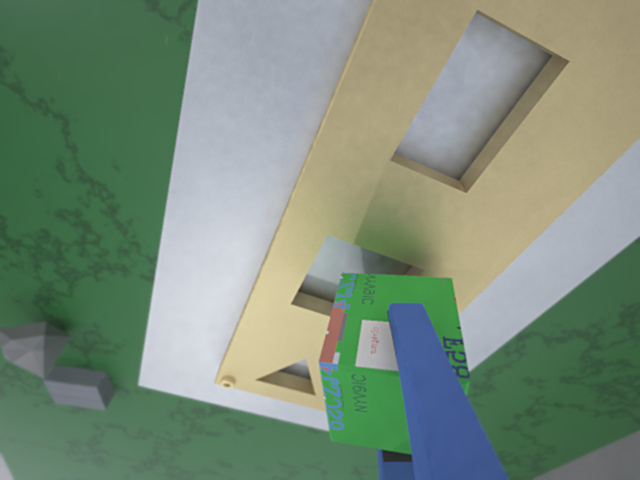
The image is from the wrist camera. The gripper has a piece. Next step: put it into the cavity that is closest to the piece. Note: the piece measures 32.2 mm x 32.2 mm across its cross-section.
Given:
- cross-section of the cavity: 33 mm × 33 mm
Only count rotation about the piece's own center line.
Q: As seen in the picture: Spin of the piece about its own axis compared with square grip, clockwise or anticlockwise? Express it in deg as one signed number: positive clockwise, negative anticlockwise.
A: -7.3

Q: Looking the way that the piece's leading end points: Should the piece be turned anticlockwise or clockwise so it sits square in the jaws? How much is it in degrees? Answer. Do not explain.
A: 7.3° clockwise
